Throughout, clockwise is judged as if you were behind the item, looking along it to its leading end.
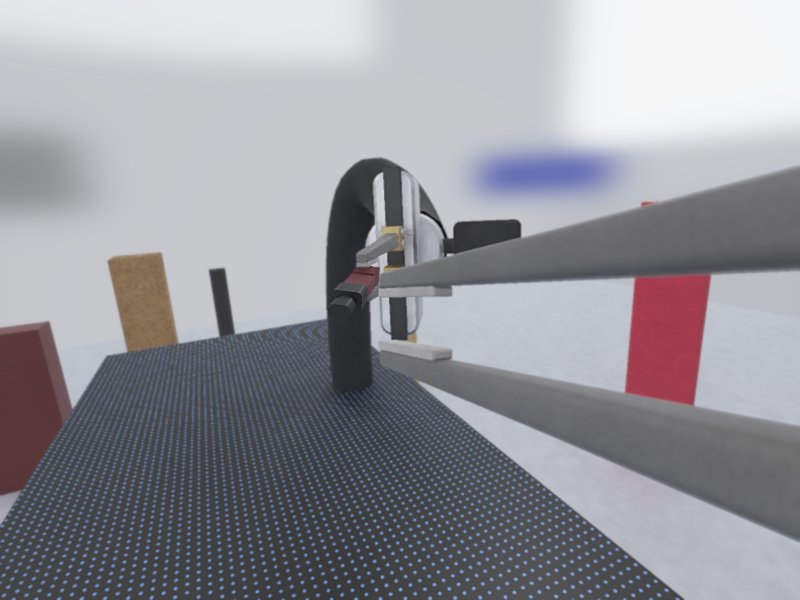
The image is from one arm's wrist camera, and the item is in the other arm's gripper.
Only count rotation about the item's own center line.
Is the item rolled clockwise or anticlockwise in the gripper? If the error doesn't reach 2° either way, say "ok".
Anticlockwise
